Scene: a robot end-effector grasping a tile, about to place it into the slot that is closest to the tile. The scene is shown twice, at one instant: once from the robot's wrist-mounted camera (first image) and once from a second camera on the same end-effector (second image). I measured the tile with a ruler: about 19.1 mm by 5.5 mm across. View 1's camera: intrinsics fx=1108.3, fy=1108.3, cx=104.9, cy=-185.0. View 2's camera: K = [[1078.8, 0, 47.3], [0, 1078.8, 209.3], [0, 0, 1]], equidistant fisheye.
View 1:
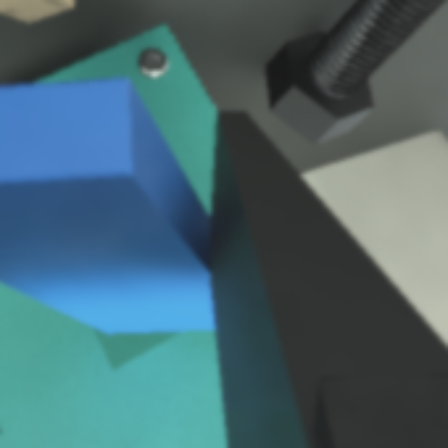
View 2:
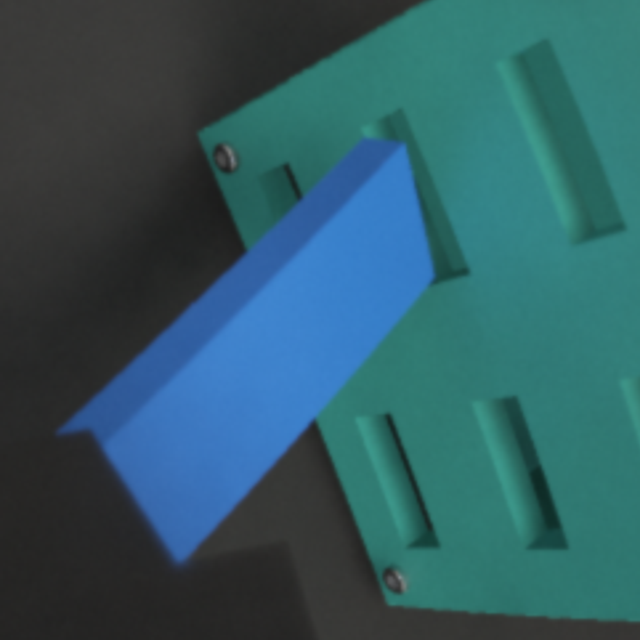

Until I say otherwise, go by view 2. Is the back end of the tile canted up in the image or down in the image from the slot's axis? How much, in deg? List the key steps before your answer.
Tip at (401, 207)
30 mm back along its center line: (250, 371)
If it were straight, that would be at (209, 300)
The difference has a component of 81.6 px down in the image
At about 9.74 px/mm, that's 81.6 / 9.74 = 8.4 mm
Its back end leans asin(8.4 / 30) = 16° that way, so its tip points up in the image
=> 16° down

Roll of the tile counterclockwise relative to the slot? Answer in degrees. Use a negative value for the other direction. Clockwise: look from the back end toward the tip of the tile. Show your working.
Across its tip, its midline runs from (382, 204) to (421, 211)
Matched to the slot, that would run from (386, 213) to (417, 202)
So it's rolled about 27° clockwise
=> -27

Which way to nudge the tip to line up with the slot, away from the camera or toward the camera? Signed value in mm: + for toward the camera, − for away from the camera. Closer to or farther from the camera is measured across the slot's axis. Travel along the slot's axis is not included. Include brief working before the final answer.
View 2: tip at (401, 207), slot at (415, 199)
View 1: tip at (178, 307), slot at (168, 303)
Let g be the gap along the axis, d the offset away from view 2's camera, and s the offset downward in view 2
s ≈ 0.2 mm
In view 2 it looks 2.0 mm out along the axis: 0.71 g + 0.71 d = 2.0
In view 1 it looks 1.4 mm across the axis (right is positive): -0.85 d - 0.52 s = 1.4
Solving: g = 4.6 mm, d = -1.8 mm
=> -1.8

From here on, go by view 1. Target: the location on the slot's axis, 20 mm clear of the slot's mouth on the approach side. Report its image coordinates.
(186, 262)

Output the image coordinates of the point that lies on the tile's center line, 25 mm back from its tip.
(150, 284)

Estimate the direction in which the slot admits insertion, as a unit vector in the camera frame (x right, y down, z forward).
[-0.07, 0.60, 0.79]

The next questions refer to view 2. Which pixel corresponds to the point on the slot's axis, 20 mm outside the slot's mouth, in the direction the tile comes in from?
(300, 255)

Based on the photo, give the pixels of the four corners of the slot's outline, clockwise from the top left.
(361, 127), (402, 107), (471, 274), (427, 286)

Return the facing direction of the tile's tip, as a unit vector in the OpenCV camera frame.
[0.69, -0.56, 0.45]

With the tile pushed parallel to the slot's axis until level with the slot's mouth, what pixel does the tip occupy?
(425, 196)

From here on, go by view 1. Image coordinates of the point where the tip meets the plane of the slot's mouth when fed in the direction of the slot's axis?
(174, 315)
